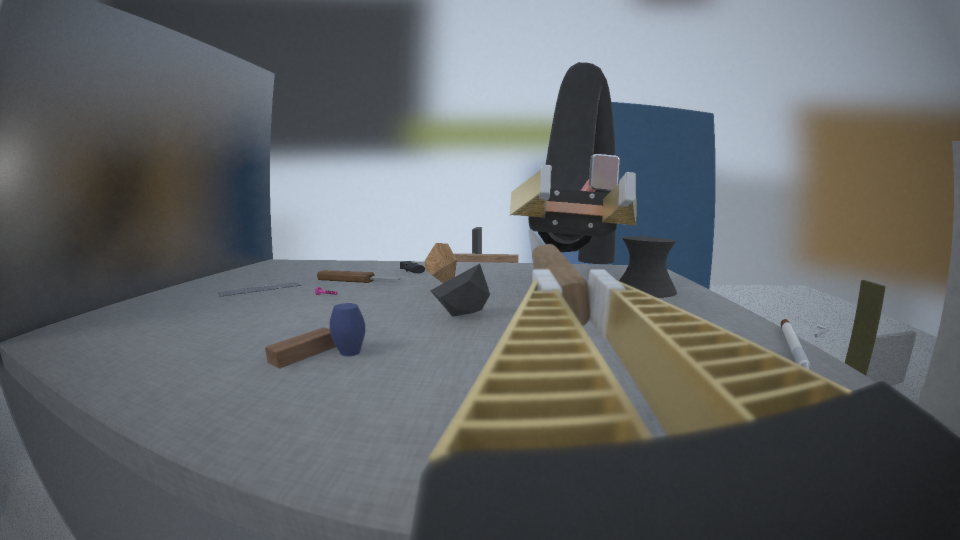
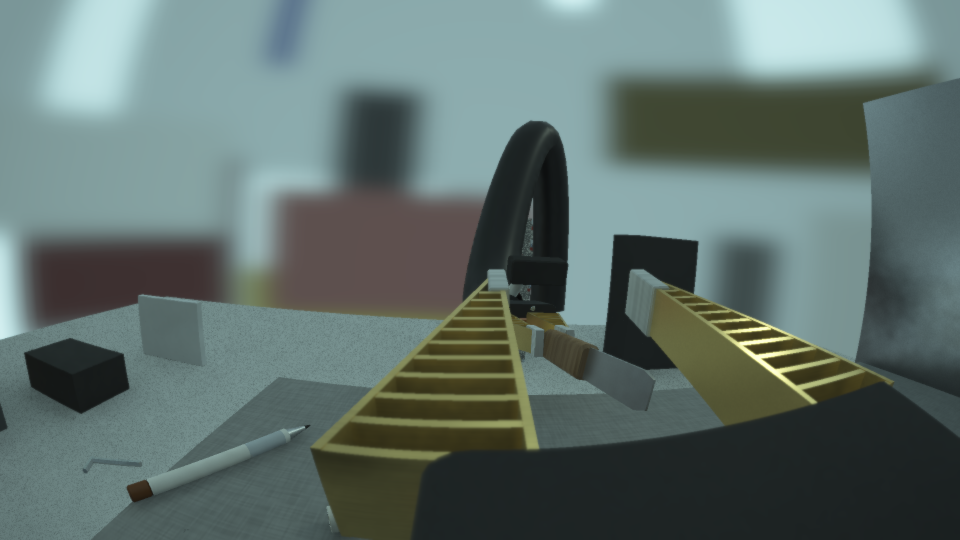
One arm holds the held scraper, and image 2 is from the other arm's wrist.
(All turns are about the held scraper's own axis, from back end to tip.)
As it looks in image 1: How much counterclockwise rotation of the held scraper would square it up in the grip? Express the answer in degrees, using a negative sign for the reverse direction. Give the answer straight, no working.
-11
